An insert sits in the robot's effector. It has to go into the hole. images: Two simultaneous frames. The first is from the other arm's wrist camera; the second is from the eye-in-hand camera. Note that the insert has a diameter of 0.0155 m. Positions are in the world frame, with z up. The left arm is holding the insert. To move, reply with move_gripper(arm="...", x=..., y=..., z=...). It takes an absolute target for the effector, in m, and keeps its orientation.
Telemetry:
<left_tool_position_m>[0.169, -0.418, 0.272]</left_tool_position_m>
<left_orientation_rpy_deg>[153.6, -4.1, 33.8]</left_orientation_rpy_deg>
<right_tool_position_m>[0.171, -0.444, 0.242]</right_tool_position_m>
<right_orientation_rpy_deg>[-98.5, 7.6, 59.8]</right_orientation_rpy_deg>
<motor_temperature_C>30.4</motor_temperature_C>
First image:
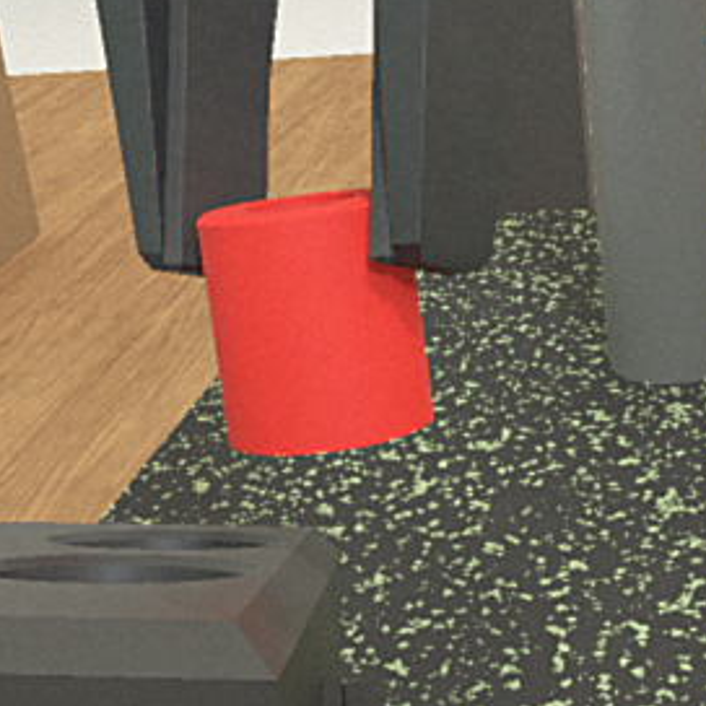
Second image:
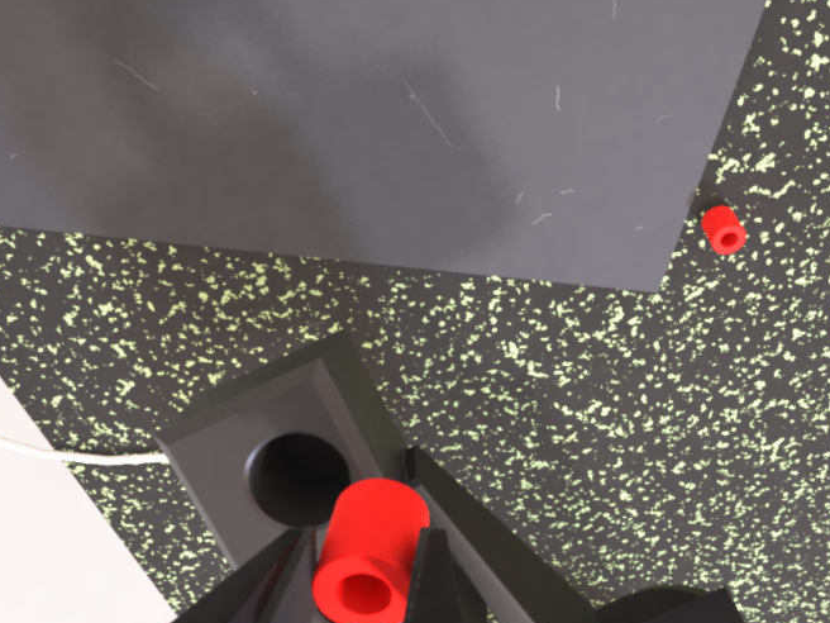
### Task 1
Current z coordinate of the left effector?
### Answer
0.272 m

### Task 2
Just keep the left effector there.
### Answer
move_gripper(arm="left", x=0.169, y=-0.418, z=0.272)
